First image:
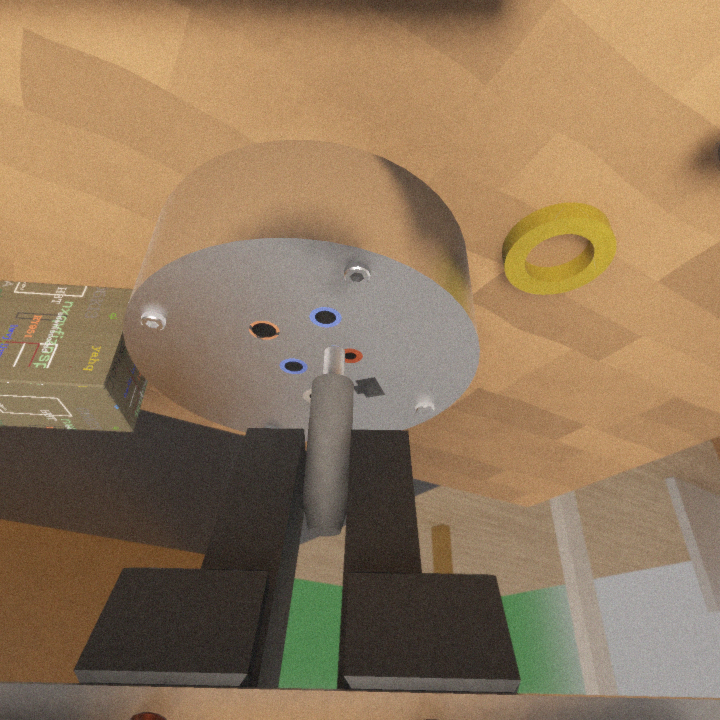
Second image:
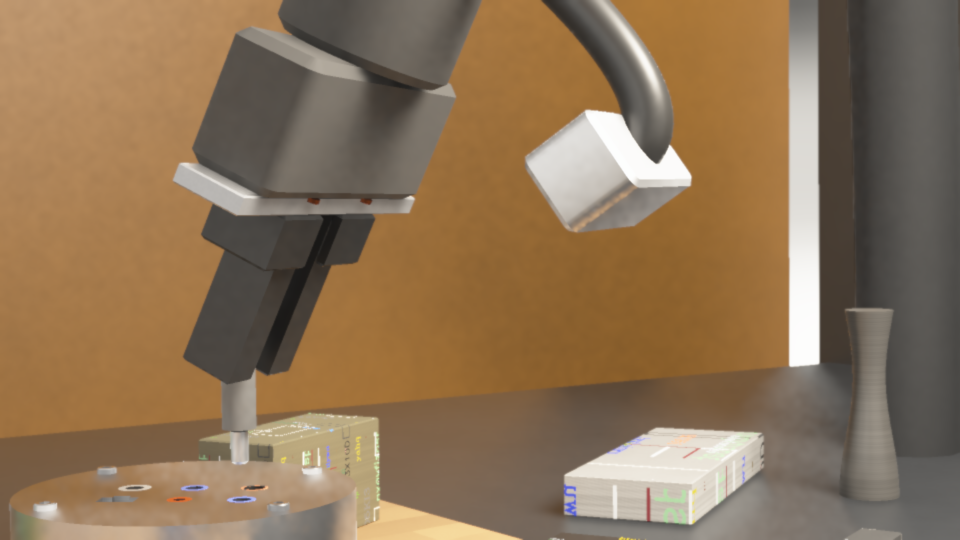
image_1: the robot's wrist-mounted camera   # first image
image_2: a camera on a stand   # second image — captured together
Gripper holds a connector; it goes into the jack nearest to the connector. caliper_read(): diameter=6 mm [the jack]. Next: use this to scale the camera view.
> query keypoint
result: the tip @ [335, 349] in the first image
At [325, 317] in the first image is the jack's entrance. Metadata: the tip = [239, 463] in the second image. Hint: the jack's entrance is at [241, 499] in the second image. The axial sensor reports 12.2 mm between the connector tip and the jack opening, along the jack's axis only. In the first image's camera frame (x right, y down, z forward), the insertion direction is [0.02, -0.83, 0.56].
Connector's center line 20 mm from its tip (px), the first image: [331, 416]
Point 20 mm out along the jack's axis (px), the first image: [321, 377]
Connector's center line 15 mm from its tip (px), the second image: [239, 415]

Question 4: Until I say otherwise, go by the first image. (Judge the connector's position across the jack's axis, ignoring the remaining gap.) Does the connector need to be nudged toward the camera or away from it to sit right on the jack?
Away from it

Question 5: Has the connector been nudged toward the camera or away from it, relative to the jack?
Toward it
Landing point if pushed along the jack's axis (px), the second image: [240, 502]
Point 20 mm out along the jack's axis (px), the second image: [240, 436]
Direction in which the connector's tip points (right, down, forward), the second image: [0.01, 1.00, 0.04]

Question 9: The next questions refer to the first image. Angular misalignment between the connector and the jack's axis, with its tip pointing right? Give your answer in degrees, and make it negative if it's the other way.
0
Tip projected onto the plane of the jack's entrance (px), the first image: [337, 314]
